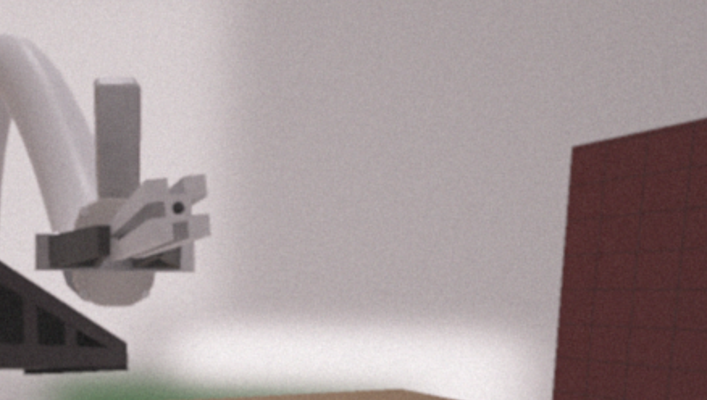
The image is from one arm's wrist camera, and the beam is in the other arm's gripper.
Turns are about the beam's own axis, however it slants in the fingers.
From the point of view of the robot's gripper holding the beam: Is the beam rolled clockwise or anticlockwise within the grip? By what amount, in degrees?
Clockwise, 7 degrees
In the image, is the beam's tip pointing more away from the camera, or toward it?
Toward
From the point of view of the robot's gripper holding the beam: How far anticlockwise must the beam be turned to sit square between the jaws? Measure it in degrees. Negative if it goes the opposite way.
7
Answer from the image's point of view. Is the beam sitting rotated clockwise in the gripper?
No
